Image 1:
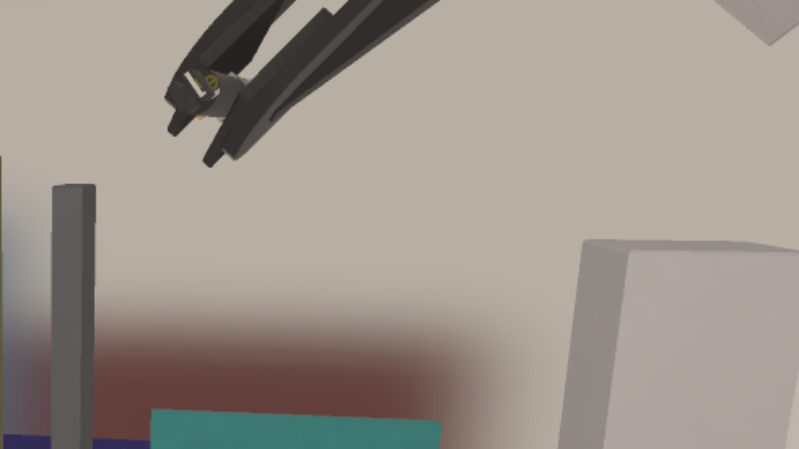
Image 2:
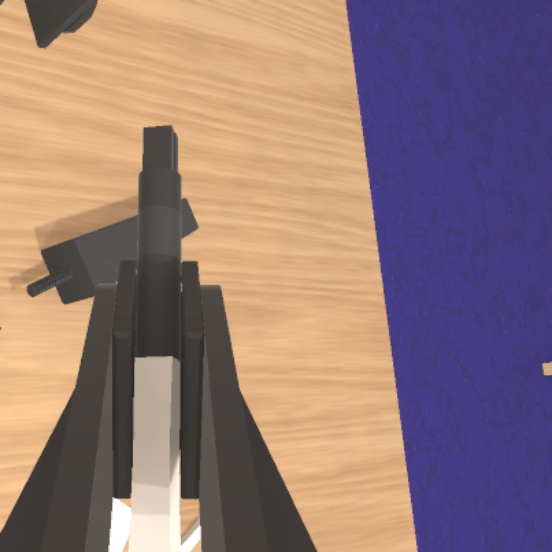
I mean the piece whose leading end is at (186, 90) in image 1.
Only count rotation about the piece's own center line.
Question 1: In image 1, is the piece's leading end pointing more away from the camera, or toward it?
Toward

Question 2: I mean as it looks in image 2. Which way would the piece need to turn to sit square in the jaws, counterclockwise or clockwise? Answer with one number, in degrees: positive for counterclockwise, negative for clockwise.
-14

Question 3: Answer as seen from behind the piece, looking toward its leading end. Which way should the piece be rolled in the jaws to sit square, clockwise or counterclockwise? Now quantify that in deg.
14° clockwise

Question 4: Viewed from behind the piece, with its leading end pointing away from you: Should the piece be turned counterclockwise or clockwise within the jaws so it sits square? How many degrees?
14° clockwise
